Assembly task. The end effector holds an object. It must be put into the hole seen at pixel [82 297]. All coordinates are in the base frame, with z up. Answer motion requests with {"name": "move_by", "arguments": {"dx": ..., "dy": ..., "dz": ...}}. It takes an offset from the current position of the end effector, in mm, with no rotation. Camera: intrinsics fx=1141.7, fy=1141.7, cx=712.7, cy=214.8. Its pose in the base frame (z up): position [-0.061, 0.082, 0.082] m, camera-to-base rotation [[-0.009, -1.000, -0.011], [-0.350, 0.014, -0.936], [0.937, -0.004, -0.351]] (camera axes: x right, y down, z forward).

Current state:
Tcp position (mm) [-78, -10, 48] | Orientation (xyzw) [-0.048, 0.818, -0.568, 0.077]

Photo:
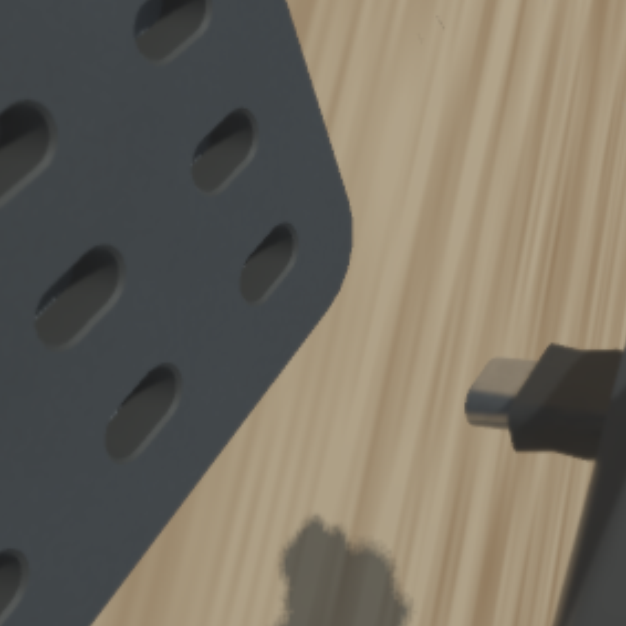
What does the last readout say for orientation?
[-0.048, 0.818, -0.568, 0.077]
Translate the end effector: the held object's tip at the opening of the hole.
{"name": "move_by", "arguments": {"dx": 10, "dy": 23, "dz": -19}}
